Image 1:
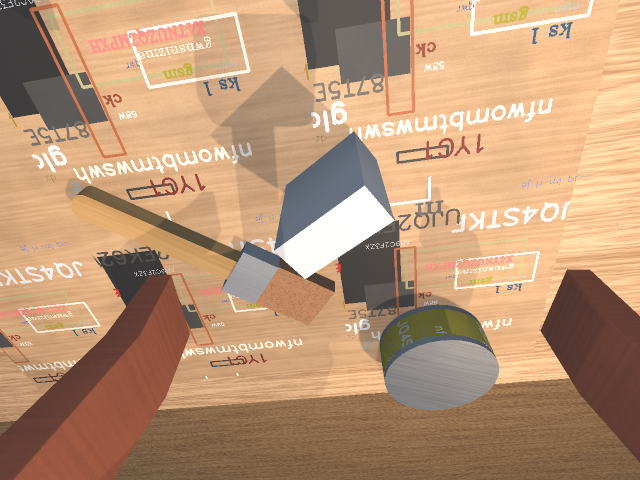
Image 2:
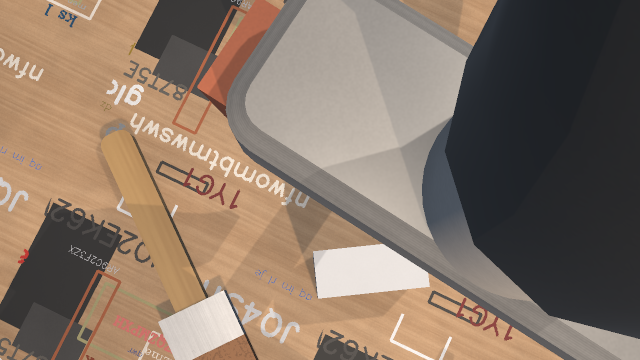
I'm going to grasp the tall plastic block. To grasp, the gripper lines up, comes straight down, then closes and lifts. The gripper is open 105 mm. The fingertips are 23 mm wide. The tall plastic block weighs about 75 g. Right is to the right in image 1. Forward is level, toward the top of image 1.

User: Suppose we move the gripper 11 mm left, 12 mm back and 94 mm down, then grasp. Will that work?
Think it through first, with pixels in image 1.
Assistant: Open fingertips: [223, 193] and [430, 189]
Their height above the table: 42 mm
Way in: clear.
The fingers overlap it by 28 mm from their tips.
Width at the pads: 43 mm
Once gripped, the pads press on it head-on.
Weight: about 75 g
Center of mass: [331, 199], 11 mm horizontally from the middle of where it's gripped
The pads can hold that.
Answer: Yes.

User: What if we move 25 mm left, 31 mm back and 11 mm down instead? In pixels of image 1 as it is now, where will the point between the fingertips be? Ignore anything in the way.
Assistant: [284, 346]

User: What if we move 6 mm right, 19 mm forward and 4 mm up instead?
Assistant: [395, 259]
